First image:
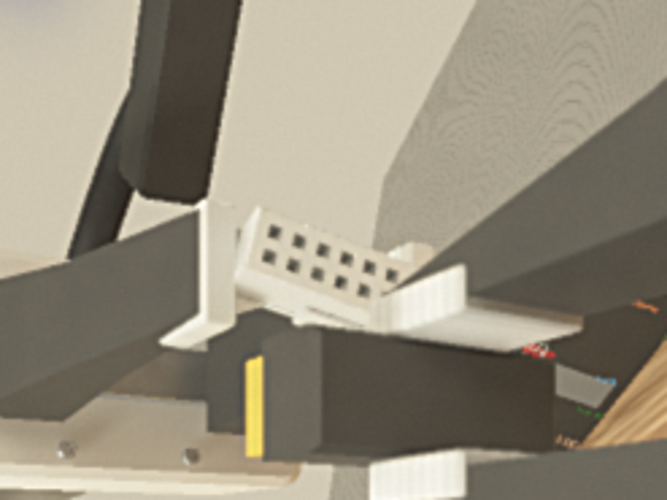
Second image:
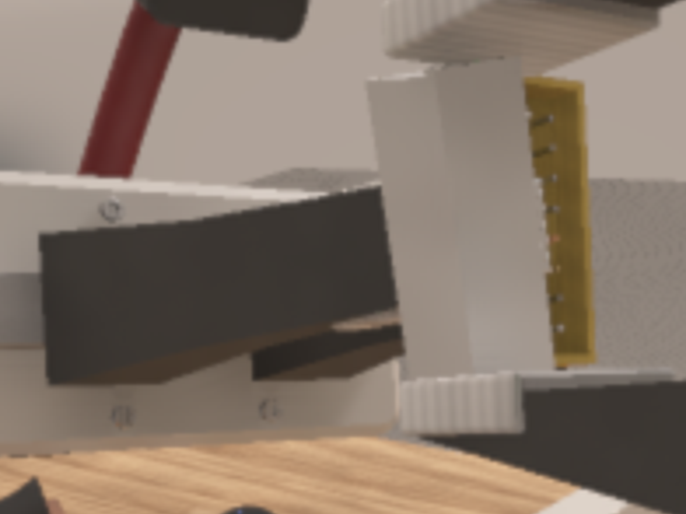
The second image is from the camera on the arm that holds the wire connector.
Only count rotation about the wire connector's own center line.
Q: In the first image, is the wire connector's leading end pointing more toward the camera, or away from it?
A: Toward

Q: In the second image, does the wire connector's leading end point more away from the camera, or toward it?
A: Away

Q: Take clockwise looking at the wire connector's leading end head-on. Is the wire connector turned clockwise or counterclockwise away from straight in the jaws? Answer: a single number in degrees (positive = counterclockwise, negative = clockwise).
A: -13
